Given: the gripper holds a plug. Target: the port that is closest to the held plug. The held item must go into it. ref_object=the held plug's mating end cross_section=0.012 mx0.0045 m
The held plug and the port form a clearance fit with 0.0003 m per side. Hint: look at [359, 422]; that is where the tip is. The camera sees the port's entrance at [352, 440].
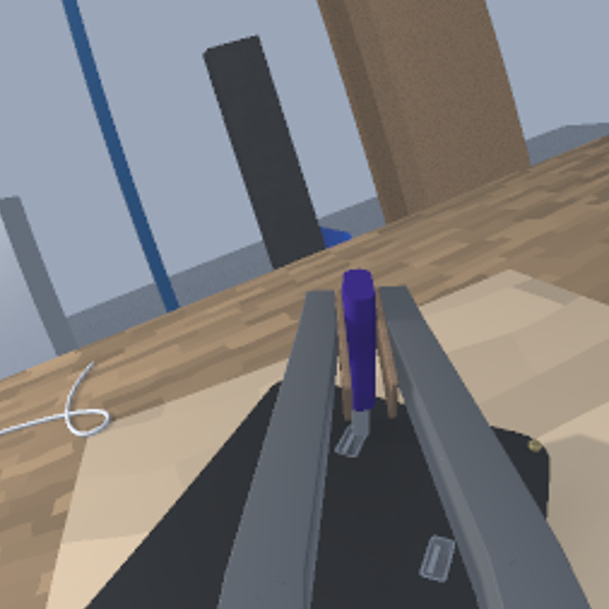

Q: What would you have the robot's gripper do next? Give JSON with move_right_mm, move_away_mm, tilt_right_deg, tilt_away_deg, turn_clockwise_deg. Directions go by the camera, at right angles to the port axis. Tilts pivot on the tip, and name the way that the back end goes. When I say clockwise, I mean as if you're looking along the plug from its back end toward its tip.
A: {"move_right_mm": -1.4, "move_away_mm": -8.2, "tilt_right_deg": 7, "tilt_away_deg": 6, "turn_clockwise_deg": 22}
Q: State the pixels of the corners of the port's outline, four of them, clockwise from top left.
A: [350, 426], [366, 431], [353, 456], [337, 451]
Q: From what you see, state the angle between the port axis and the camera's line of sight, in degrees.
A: 50.0°
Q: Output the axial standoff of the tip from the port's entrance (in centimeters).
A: 0.09 cm
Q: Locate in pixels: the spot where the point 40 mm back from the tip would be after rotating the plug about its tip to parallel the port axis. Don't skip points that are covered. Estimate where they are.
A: [378, 306]
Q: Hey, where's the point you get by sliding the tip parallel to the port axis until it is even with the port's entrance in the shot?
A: [359, 424]
